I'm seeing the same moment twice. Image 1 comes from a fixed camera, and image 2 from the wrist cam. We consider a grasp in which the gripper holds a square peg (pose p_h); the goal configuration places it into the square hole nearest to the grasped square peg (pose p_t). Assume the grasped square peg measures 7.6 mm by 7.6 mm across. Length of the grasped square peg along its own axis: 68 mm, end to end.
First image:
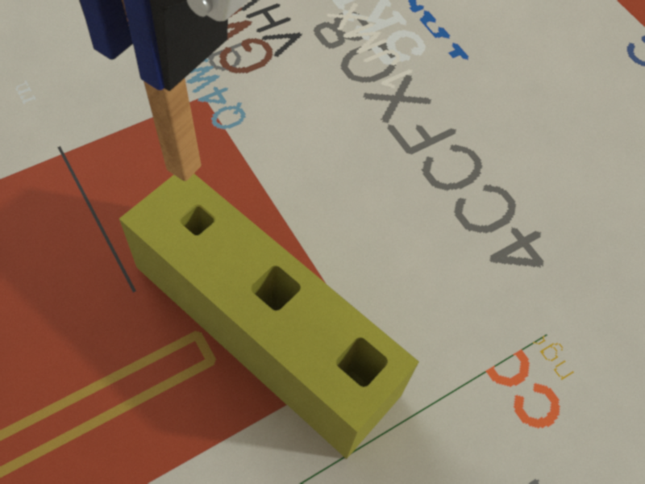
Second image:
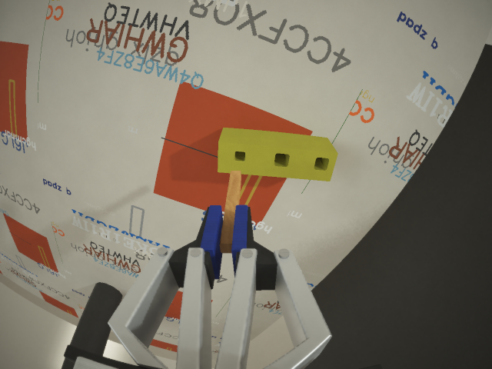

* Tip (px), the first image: (183, 166)
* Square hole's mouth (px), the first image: (196, 220)
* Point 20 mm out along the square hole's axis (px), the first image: (190, 186)
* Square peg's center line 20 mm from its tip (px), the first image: (174, 124)
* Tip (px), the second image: (236, 175)
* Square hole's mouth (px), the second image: (239, 156)
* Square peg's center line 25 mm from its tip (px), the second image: (233, 196)
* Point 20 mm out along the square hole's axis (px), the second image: (238, 168)
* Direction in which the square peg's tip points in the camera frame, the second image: [0.03, -0.57, 0.82]
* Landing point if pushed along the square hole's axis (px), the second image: (238, 156)
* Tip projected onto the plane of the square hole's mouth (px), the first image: (193, 218)
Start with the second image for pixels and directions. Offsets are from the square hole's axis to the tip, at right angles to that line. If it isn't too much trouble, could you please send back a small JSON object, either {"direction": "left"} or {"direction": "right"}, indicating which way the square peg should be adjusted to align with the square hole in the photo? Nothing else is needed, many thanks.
{"direction": "right"}
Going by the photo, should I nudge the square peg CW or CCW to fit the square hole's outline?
Nudge it 6.2° CW.
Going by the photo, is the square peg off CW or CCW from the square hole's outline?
It's off 6.2° CCW.
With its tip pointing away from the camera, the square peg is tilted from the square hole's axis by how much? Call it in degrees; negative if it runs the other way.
-1.5
